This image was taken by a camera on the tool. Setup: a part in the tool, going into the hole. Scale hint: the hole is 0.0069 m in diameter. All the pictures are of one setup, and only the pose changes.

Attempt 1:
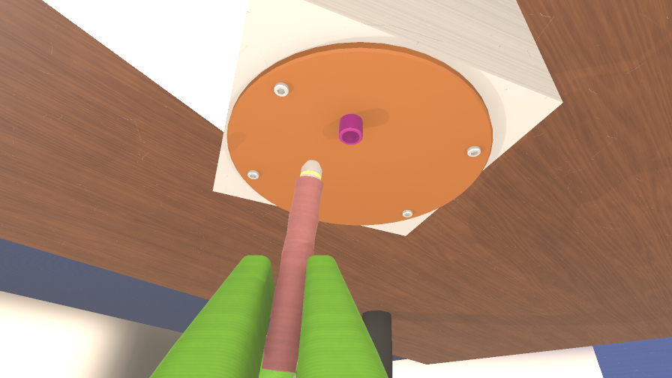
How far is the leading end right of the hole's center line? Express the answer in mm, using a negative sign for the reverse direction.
-12
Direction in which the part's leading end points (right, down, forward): [0.11, -0.87, 0.48]

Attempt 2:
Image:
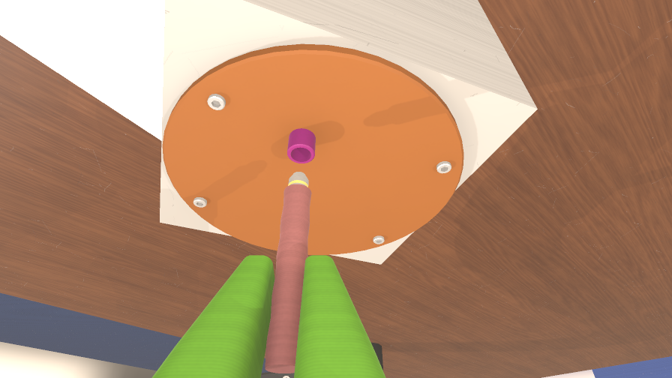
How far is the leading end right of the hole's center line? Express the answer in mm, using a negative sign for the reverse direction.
0
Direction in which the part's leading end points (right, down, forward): [0.00, -0.77, 0.64]

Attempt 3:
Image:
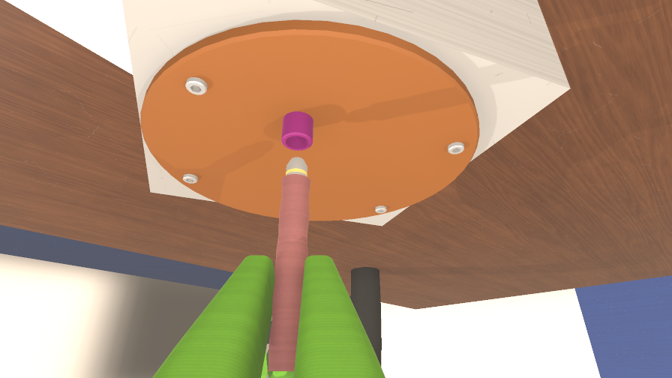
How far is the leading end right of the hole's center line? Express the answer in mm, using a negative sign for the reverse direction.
0
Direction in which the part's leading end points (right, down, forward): [0.00, -0.89, 0.45]

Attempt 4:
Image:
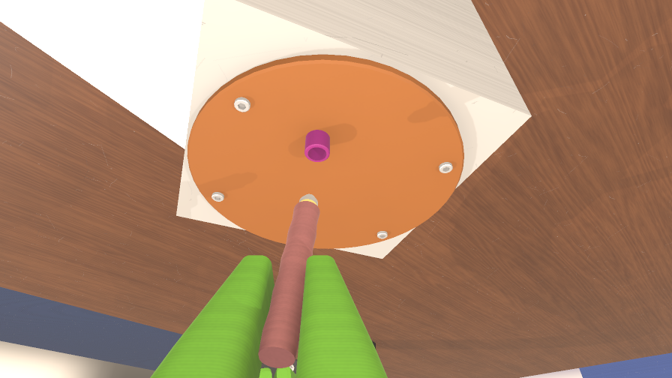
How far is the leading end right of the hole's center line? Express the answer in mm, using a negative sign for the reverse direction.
-2
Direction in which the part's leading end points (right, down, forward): [0.06, -0.56, 0.83]

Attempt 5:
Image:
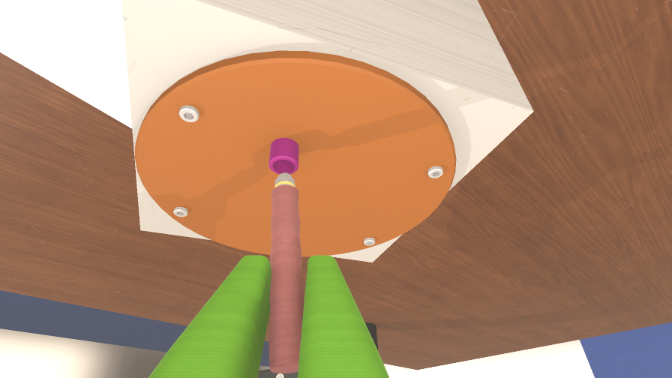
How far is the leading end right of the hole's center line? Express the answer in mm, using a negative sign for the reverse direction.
1
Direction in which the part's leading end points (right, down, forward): [-0.10, -0.76, 0.64]

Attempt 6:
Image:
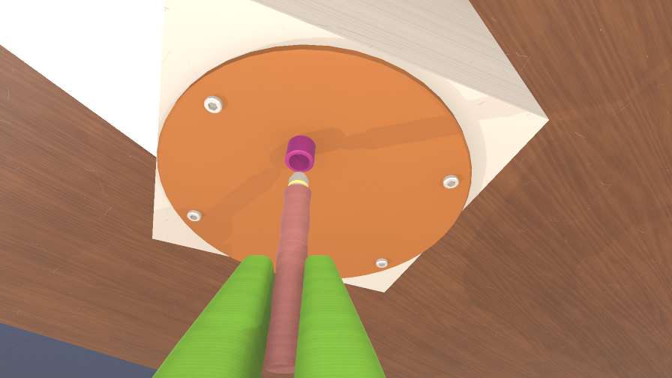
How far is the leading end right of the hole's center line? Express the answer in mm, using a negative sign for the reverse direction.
1
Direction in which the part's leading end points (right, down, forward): [0.00, -0.77, 0.64]

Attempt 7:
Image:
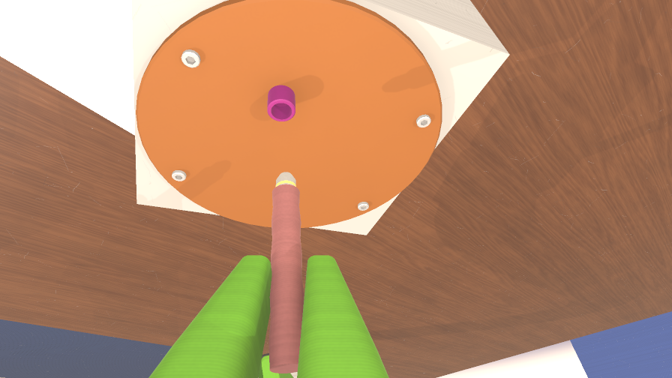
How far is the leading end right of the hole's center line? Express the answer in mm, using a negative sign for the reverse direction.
1
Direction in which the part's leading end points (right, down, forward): [-0.09, -0.77, 0.63]

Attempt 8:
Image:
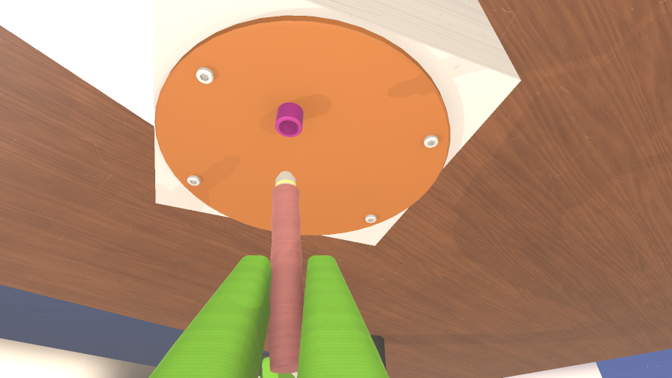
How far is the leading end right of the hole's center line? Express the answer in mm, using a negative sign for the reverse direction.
1
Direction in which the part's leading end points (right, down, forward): [-0.09, -0.78, 0.62]
